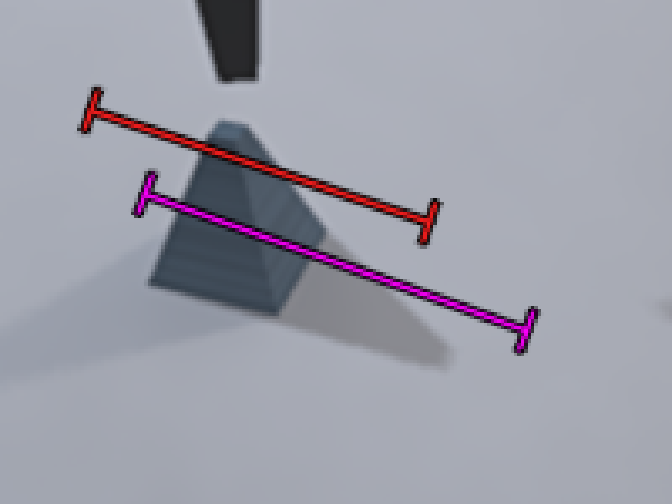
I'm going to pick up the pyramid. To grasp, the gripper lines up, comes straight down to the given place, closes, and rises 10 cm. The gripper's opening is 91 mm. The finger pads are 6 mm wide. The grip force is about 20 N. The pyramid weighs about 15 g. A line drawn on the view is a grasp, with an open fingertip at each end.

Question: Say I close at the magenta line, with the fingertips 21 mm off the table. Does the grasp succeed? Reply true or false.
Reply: false
